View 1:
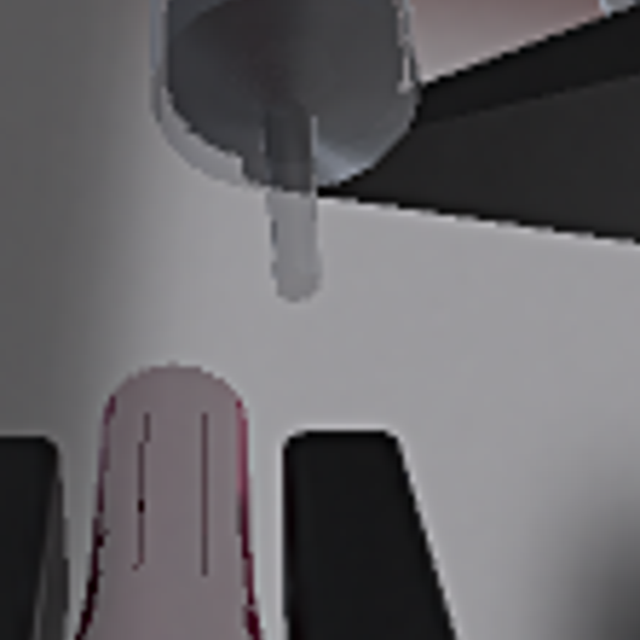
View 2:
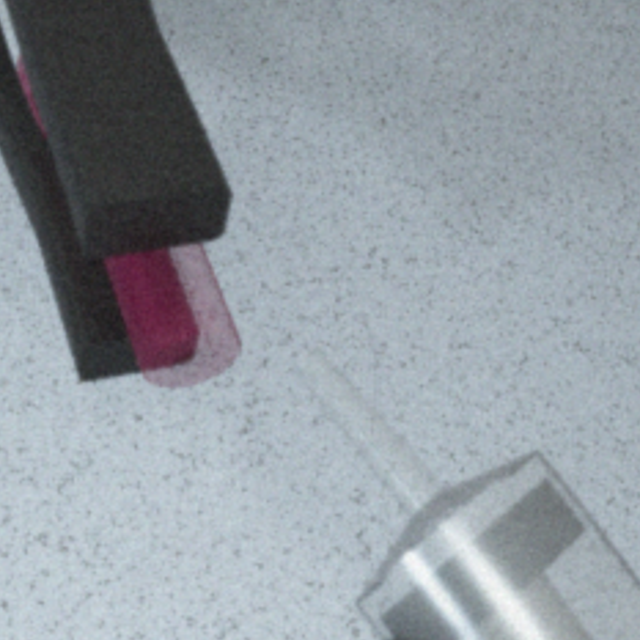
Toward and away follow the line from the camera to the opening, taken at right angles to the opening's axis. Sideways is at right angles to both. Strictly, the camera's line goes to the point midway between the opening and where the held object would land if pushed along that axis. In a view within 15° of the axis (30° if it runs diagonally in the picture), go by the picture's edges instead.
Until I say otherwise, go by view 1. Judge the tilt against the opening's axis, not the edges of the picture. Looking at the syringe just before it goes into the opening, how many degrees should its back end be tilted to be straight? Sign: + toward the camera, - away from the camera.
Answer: -21°
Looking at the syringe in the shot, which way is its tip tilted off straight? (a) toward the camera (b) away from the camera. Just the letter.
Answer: b
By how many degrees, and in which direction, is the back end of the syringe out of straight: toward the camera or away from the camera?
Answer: 21°, toward the camera
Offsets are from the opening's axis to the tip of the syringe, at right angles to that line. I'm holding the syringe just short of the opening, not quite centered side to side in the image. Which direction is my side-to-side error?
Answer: Rightward.
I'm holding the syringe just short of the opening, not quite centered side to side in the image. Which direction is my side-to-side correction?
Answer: Leftward.
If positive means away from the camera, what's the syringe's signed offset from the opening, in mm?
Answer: -8 mm
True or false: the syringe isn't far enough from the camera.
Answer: True
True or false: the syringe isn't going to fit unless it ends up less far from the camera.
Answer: False
